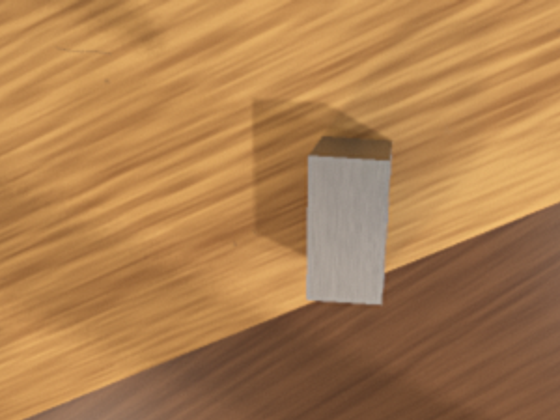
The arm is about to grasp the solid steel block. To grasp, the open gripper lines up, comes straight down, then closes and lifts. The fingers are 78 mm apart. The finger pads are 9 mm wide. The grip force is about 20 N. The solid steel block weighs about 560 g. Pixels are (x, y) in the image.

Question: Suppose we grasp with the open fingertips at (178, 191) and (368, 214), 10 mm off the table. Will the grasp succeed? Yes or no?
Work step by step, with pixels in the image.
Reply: Way in: a finger hits the solid steel block at (365, 226).
Answer: No
